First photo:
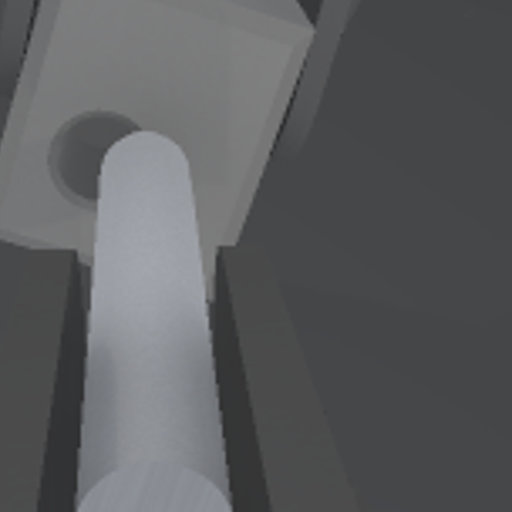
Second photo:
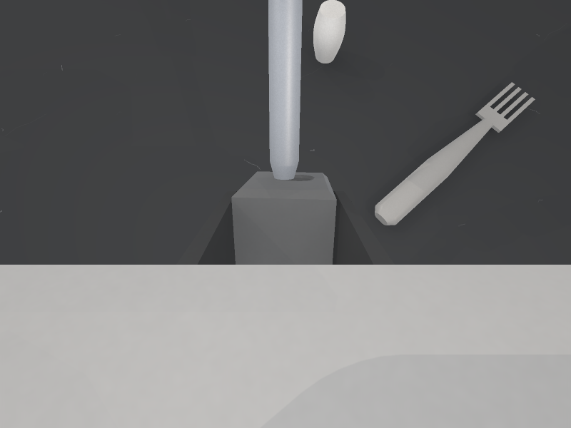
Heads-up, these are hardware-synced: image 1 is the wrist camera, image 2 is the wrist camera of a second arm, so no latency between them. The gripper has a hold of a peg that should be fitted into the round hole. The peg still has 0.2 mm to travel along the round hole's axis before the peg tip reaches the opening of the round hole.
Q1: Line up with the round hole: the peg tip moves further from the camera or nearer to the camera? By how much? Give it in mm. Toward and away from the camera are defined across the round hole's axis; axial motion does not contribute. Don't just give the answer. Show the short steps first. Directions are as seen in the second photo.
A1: The second photo: tip at x=284, y=177, round hole at x=297, y=177
The first photo: tip at x=144, y=159, round hole at x=100, y=161
Let g be the gap along the axis, d the offset away from the second photo's camera, and s the offset to the right in the second photo
s ≈ -5.0 mm
In the second photo it looks -0.2 mm out along the axis: 0.98 g + 0.18 d = -0.2
In the first photo it looks -0.7 mm out along the axis: 0.3 g + 0.94 d - 0.17 s = -0.7
Solving: g = 0.1 mm, d = -1.7 mm
So: further, 1.7 mm
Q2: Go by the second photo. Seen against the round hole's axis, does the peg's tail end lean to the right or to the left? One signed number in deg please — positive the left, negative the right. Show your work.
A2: Tip at x=284, y=177
50 mm back along its center line: x=285, y=16
If it were straight, that would be at x=285, y=16
The difference has a component of 0.2 px to the left
At about 3.26 px/mm, that's 0.2 / 3.26 = 0.1 mm
Its tail end leans asin(0.1 / 50) = 0° that way
So: 0
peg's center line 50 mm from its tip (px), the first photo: x=149, y=336
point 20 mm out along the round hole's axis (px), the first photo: x=96, y=218
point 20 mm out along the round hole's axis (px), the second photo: x=299, y=120
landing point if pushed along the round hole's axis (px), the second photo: x=284, y=178
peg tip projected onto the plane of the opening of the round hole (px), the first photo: x=144, y=159
